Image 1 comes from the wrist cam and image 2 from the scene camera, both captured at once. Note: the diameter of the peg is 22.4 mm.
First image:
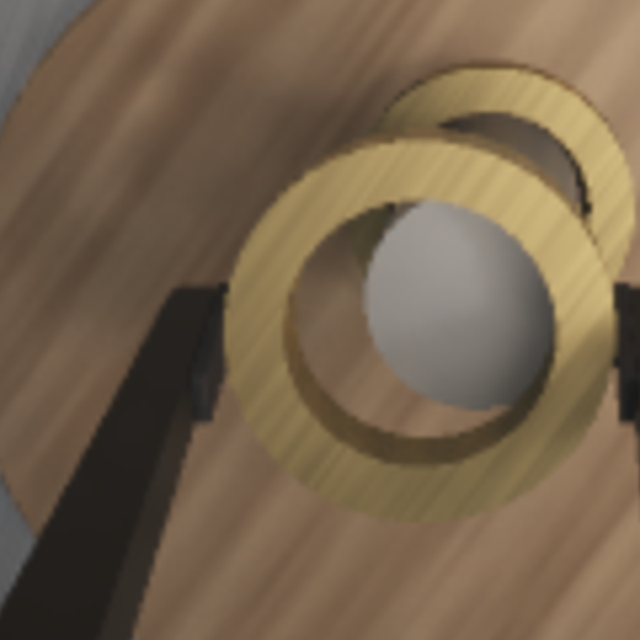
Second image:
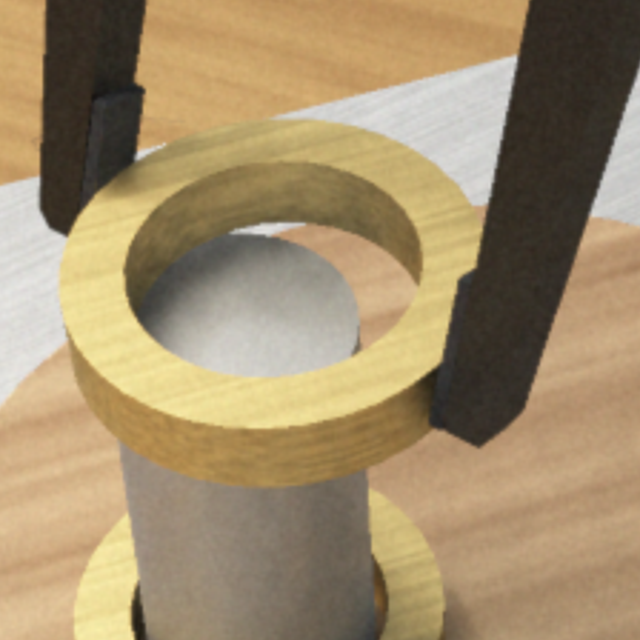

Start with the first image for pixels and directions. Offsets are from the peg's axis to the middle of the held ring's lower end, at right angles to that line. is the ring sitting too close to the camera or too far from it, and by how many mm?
too far from the camera, 1.5 mm
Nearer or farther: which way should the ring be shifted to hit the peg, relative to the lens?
Nearer
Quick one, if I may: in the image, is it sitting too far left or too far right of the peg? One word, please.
left
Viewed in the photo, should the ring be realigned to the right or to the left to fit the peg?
Right
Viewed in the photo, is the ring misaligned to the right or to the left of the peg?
Left
